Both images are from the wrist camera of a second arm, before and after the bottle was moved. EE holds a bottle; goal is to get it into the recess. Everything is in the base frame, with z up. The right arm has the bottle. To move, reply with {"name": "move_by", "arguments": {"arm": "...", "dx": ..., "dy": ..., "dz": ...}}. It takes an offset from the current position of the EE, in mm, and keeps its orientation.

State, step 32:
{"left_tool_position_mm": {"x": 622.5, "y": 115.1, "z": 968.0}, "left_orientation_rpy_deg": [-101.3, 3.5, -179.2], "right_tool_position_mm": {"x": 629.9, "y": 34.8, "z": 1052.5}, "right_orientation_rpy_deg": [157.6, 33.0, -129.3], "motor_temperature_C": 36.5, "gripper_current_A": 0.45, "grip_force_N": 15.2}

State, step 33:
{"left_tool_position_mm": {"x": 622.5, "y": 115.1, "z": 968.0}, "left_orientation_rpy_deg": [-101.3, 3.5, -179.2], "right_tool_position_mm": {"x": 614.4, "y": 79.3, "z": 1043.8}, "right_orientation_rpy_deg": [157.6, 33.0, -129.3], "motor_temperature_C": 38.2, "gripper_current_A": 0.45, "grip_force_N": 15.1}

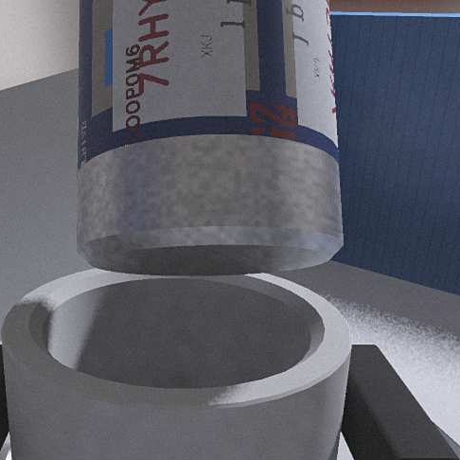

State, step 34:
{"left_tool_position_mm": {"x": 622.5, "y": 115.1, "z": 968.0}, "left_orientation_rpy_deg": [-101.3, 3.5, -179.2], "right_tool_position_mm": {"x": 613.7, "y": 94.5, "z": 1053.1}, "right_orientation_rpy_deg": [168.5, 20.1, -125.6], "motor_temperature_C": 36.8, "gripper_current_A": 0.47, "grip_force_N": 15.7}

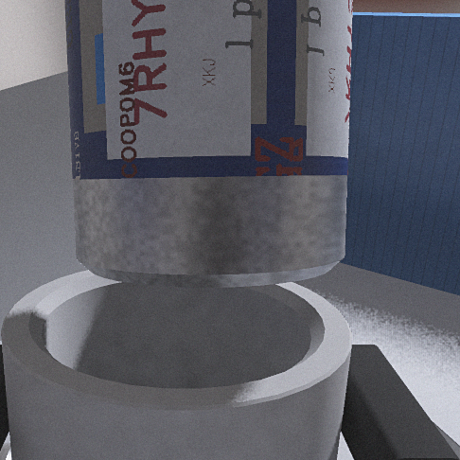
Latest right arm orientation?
[168.5, 20.1, -125.6]
